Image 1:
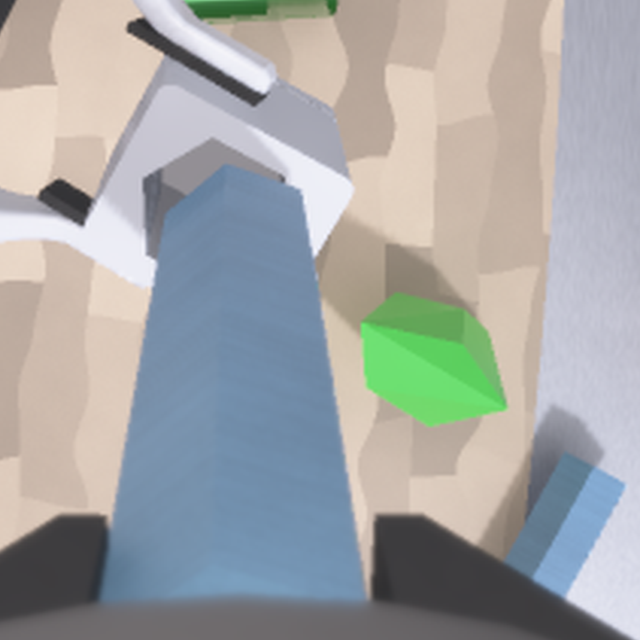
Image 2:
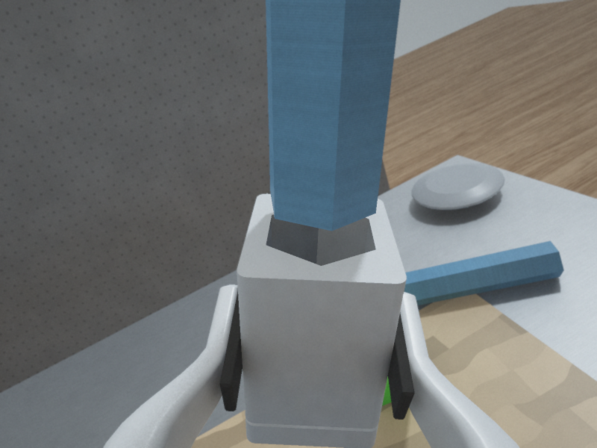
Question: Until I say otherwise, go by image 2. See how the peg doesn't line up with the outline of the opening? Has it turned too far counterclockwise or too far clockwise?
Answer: counterclockwise
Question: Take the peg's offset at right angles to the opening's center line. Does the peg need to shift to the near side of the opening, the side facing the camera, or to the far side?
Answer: near
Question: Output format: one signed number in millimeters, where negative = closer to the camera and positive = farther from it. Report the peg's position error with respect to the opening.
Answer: 5
